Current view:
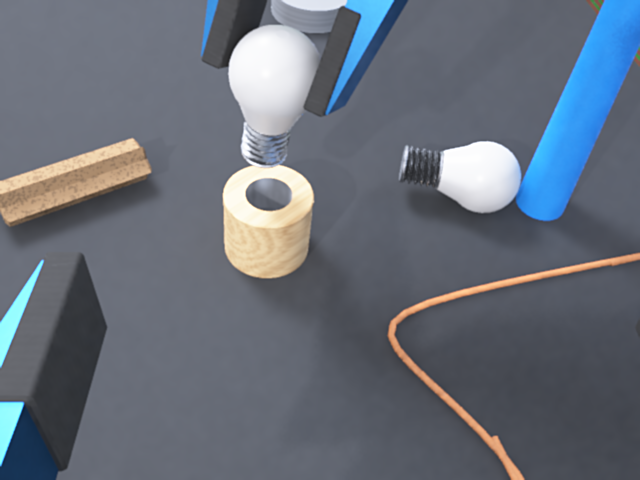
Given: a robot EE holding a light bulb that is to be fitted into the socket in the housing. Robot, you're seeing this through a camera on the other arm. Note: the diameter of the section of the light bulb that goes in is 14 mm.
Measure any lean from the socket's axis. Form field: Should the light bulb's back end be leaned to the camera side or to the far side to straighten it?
The back end should be leaned 2° to the far side.
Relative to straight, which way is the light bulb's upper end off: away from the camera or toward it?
Its upper end is off toward the camera.
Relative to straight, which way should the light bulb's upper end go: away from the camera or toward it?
Its upper end should go away from the camera.
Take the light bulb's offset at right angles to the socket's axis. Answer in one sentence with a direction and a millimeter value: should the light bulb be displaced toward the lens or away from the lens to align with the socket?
It should be displaced 3.0 mm toward the lens.
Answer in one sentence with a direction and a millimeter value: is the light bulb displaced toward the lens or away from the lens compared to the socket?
It is displaced 3.0 mm away from the lens.
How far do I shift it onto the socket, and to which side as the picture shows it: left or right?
2.1 mm to the right
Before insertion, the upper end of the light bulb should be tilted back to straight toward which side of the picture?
Left
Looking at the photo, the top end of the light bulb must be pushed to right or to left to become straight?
left
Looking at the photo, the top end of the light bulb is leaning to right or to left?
right
